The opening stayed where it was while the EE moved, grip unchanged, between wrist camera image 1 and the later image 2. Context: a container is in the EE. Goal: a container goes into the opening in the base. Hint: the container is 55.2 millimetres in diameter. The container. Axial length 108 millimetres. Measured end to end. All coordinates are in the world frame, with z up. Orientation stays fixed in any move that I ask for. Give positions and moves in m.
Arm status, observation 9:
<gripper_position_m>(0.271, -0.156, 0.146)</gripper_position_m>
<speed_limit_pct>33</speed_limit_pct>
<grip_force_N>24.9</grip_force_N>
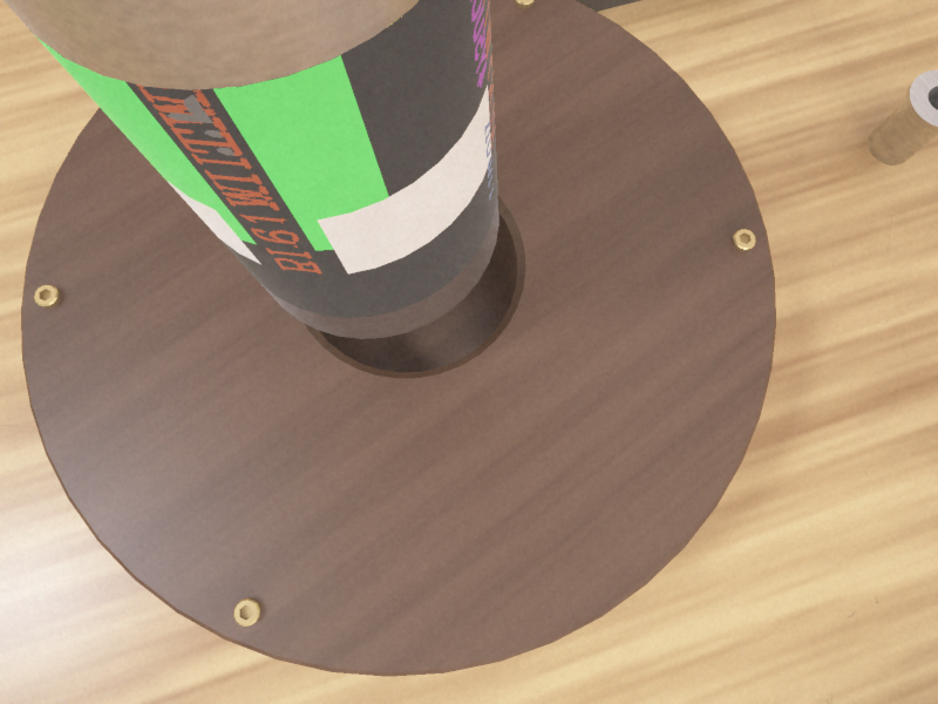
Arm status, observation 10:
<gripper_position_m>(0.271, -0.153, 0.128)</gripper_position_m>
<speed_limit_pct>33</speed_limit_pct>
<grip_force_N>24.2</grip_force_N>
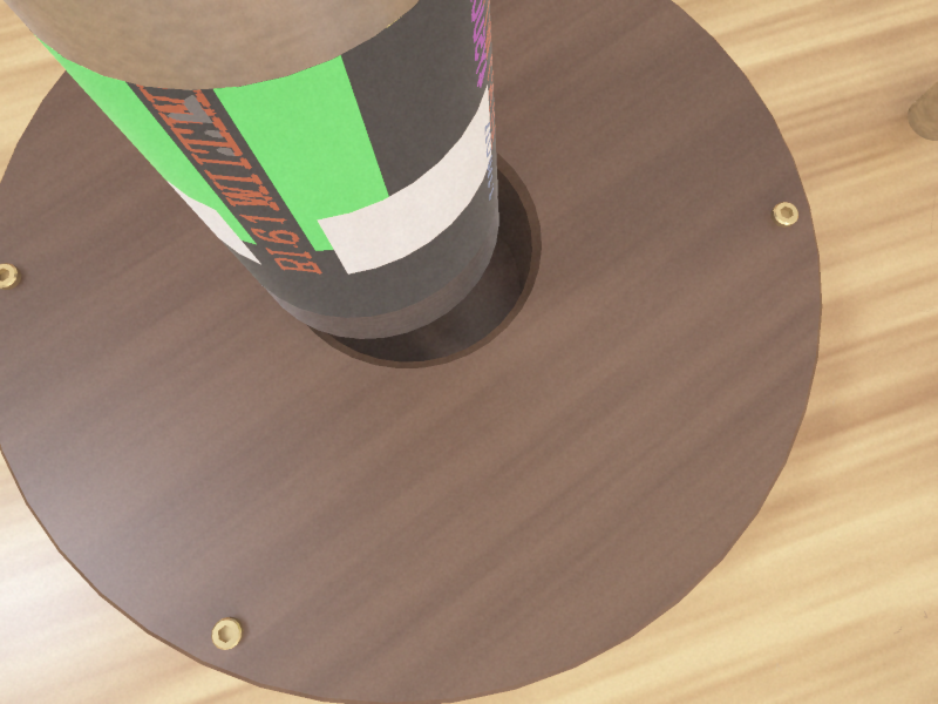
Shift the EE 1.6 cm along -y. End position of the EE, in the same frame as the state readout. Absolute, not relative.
(0.271, -0.169, 0.128)
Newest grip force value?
24.2 N
